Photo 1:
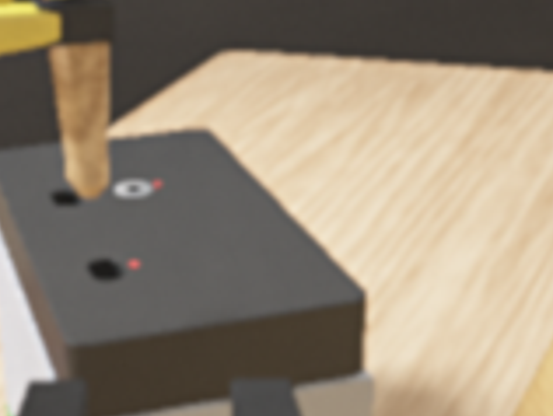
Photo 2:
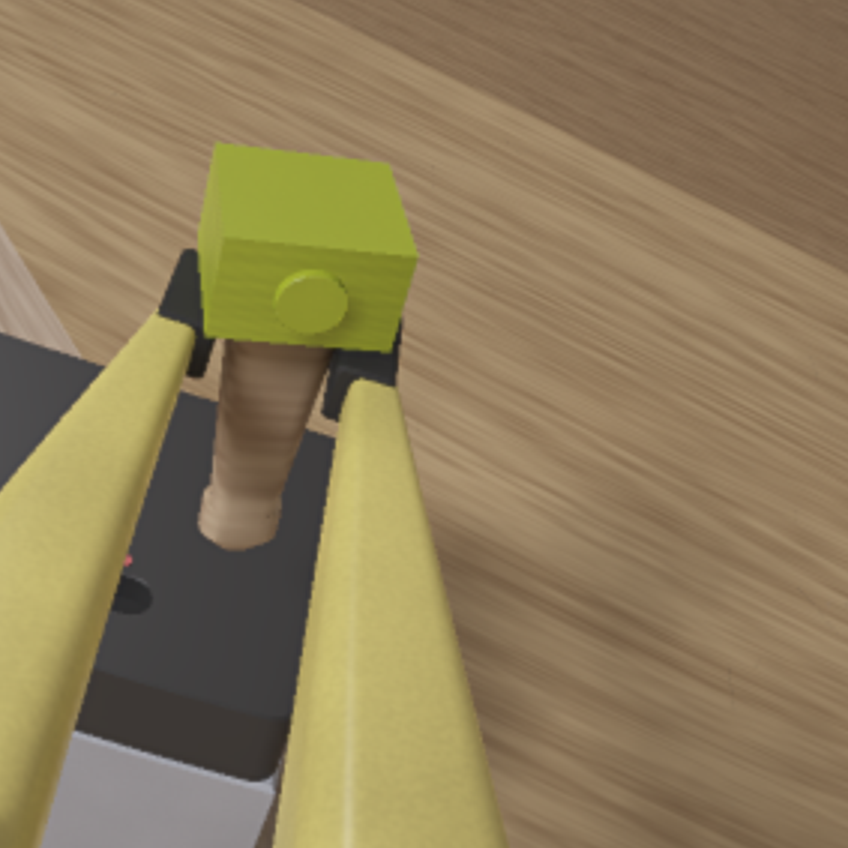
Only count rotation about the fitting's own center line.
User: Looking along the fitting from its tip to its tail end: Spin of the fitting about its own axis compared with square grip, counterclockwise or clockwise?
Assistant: Clockwise

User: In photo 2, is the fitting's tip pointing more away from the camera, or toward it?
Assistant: Away

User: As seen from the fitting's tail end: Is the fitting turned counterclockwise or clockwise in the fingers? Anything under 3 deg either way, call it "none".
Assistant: Counterclockwise

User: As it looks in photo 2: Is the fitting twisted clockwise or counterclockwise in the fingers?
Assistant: Counterclockwise
